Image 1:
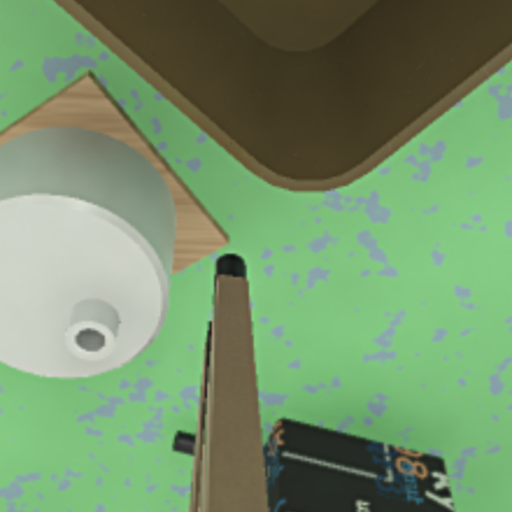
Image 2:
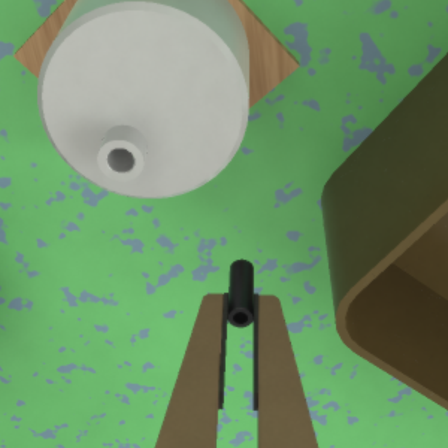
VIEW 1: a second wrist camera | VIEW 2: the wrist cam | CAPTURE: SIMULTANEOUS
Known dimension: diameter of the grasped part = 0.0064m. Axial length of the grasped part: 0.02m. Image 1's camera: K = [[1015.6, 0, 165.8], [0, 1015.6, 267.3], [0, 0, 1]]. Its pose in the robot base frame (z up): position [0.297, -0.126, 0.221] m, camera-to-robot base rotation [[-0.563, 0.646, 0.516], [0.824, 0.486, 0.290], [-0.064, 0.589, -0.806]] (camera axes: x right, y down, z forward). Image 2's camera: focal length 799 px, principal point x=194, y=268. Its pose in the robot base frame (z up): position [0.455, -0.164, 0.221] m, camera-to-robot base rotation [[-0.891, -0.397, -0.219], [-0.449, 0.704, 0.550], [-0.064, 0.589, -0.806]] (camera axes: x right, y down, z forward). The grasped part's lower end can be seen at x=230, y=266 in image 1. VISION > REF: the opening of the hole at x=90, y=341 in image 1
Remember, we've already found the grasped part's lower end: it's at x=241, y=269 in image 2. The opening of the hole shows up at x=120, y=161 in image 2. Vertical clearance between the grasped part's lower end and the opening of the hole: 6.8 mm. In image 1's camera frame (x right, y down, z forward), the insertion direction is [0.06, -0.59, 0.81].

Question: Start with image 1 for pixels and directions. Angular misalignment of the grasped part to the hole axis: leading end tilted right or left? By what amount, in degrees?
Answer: Can't tell exactly from this view: probably between 6° left and 22° right. I'd look again from closer, or from another side.
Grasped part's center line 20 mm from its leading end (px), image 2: x=240, y=317
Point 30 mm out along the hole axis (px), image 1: x=72, y=435

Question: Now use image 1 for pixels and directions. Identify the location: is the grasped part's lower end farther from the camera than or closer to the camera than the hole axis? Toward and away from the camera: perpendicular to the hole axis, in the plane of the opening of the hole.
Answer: Closer

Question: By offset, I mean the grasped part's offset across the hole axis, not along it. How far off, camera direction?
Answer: 31 mm too close to the camera.
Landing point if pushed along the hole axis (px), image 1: x=231, y=247
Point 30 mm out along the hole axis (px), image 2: x=101, y=226
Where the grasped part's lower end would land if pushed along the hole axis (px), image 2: x=242, y=254
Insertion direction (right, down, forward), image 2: [0.06, -0.59, 0.81]

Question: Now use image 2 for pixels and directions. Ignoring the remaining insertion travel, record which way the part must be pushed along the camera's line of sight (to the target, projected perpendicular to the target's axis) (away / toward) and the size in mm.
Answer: Toward, 23 mm

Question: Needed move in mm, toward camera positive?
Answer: 23 mm
